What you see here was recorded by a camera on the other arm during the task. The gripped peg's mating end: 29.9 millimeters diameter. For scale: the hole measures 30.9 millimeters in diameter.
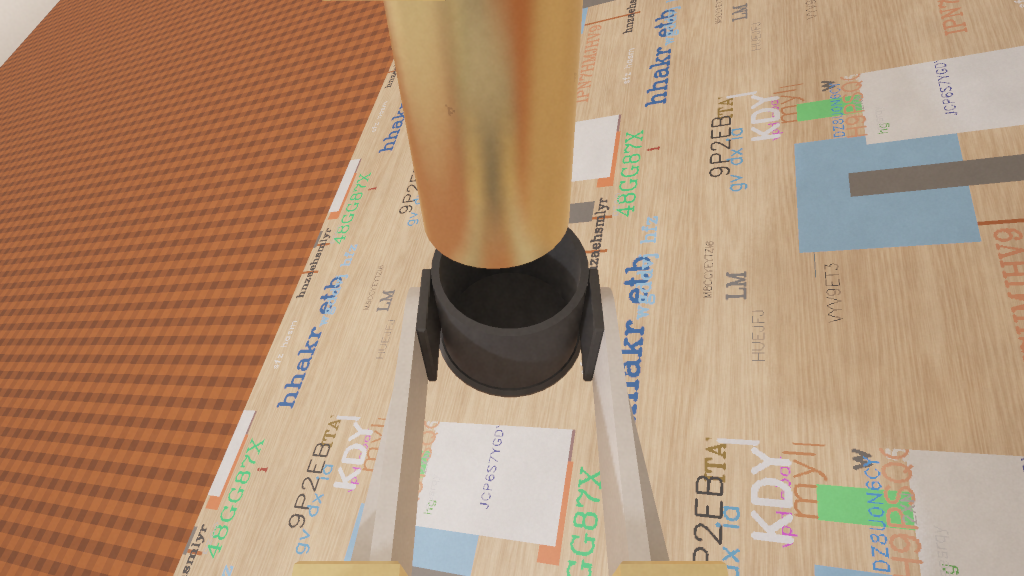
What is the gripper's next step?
Tilt the gripped peg's back end 8° toward the camera, pivoting on its tip. Shift the gripped peg 3 mm right and 4 mm toward the camera. Then guide it straight in.
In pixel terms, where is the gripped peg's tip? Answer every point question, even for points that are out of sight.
[496, 220]
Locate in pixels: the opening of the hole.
[509, 266]
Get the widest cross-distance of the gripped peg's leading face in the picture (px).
130 px
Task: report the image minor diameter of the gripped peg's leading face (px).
89 px
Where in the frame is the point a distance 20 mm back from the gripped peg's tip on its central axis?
[491, 139]
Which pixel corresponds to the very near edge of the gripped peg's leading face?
[497, 267]
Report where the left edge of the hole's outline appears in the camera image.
[439, 267]
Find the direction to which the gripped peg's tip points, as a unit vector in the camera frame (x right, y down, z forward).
[0.03, 0.66, 0.75]
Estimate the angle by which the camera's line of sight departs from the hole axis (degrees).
35°
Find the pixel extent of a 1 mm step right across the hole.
4.6
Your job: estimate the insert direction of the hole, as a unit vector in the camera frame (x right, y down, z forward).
[0.00, 0.55, 0.84]
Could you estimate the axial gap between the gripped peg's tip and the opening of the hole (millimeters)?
11 mm
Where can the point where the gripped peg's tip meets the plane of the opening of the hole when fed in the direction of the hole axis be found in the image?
[497, 251]
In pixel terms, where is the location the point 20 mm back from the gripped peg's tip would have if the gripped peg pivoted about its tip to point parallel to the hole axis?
[494, 149]
